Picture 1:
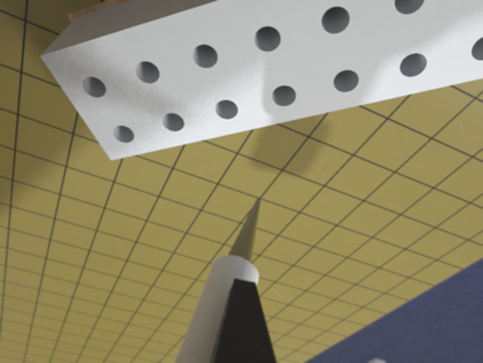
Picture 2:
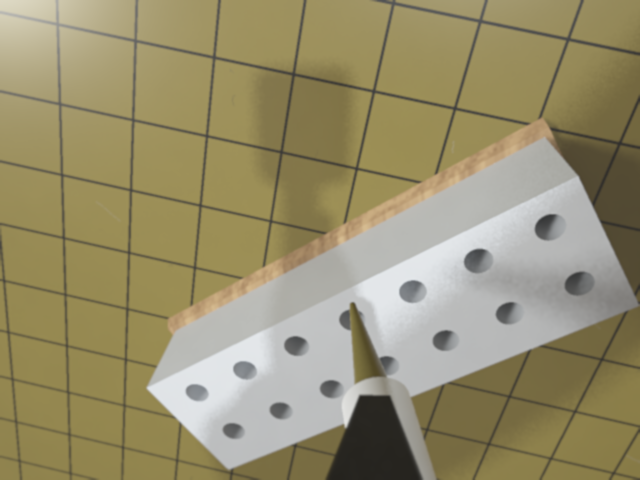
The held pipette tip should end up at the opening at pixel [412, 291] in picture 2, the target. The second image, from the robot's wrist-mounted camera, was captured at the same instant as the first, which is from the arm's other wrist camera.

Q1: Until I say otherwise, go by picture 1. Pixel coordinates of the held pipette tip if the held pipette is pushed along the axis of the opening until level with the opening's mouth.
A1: (261, 150)

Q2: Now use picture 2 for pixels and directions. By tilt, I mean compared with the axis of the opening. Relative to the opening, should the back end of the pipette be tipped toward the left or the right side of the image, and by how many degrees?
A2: Toward the left side, 10.3 degrees

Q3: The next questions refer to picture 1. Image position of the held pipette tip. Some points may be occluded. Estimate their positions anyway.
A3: (258, 200)

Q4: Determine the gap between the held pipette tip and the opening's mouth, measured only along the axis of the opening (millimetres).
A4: 33 mm

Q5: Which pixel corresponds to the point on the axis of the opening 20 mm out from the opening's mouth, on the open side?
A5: (221, 137)

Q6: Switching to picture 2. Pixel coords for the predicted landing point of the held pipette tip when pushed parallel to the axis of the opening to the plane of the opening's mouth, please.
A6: (355, 249)

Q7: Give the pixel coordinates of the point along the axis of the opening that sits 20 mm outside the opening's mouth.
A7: (416, 326)

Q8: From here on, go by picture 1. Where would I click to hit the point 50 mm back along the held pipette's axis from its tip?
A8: (225, 302)

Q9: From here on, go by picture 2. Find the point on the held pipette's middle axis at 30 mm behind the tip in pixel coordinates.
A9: (370, 378)

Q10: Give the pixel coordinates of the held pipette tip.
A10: (352, 304)

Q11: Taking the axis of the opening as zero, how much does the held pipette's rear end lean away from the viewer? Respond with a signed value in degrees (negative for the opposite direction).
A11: 2.6

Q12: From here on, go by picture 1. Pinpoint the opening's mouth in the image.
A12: (226, 109)

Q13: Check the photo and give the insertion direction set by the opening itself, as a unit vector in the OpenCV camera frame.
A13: [0.07, -0.68, 0.73]

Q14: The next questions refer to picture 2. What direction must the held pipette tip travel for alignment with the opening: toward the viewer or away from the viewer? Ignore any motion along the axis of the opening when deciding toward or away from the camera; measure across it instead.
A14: Away

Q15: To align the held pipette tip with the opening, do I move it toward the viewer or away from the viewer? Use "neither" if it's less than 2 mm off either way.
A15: Away

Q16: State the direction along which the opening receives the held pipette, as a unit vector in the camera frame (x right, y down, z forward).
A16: [0.08, -0.48, 0.87]

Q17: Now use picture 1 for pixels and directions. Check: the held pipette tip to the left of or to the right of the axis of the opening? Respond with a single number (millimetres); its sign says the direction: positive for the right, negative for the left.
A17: 18

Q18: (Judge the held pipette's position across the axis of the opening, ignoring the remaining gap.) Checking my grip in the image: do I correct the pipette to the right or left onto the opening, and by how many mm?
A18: Left, 18 mm
